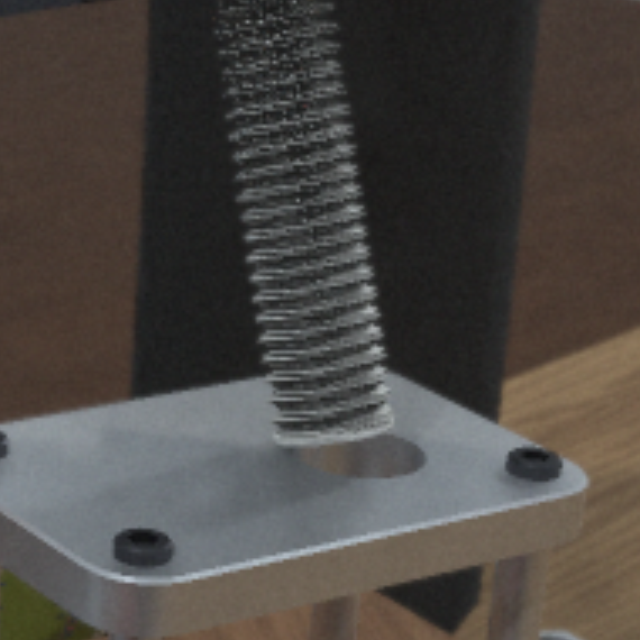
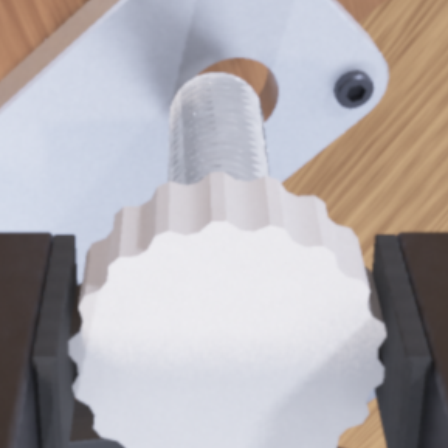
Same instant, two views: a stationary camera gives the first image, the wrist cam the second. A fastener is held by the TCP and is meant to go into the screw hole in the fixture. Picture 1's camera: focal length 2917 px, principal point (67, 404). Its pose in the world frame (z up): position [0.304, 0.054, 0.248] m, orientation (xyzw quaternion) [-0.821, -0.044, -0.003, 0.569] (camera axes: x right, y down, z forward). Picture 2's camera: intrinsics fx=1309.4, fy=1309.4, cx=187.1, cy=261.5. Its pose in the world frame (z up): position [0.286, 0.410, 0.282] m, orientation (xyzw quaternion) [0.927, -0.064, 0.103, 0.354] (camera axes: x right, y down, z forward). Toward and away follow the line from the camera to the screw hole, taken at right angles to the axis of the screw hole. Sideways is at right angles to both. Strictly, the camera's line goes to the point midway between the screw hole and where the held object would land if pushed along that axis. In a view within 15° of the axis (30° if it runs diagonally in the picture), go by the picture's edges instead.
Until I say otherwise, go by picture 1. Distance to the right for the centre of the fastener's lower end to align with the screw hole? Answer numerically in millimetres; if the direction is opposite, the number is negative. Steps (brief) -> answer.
Tip at (334, 434), screw hole at (359, 452)
Gap along the axis ≈ 1.8 mm
Pushed straight in, it lands at (333, 452)
Its miss has a component of 26.2 px to the left
Scale that way ≈ 10.61 px/mm
Offset = 26.2 / 10.61 = 2.5 mm
Answer: 2.5

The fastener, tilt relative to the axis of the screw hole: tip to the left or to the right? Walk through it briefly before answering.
Tip at (334, 434)
30 mm back along its center line: (288, 119)
If it were straight, that would be at (363, 127)
The difference has a component of 76.4 px to the left
At about 10.91 px/mm, that's 76.4 / 10.91 = 7.0 mm
Its back end leans asin(7.0 / 30) = 13° that way, so its tip points to the right
Answer: Right

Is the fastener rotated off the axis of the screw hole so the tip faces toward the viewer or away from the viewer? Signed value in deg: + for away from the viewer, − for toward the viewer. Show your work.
If it were straight, the fastener would be seen about 69° from end-on
It's seen about 81° from end-on
Its back end leans 81 - 69 = 12° away from the viewer, so its tip points toward the viewer
Answer: -12

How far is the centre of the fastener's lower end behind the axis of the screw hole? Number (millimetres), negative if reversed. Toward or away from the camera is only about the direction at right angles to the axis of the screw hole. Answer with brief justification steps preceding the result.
Picture 1: tip at (334, 434), screw hole at (359, 452)
Picture 2: tip at (215, 114), screw hole at (231, 100)
Let g be the gap along the axis, d the offset away from picture 1's camera, and s the offset to the right in picture 1
s ≈ -2.5 mm
In picture 1 it looks 1.5 mm out along the axis: 0.93 g + 0.36 d = 1.5
In picture 2 it looks 0.7 mm out along the axis: 0.61 g - 0.73 d + 0.3 s = 0.7
Solving: g = 1.8 mm, d = -0.5 mm
Answer: -0.5
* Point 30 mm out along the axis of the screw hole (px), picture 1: (389, 147)
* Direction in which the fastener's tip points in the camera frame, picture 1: [0.16, 0.98, 0.13]
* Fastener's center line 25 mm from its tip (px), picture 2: (220, 205)
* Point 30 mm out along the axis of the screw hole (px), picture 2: (301, 249)
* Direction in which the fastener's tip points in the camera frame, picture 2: [0.00, -0.50, 0.87]
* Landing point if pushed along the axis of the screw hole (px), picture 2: (212, 106)

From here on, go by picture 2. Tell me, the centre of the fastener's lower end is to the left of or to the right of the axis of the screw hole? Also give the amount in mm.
Left, 2.5 mm

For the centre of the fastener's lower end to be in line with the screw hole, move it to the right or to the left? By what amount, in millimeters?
Right, 2.5 mm

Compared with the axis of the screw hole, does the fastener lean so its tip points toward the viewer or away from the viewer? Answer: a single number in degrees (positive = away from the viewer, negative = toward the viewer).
16

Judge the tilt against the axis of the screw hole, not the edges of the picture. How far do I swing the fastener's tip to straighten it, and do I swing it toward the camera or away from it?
16°, toward the camera
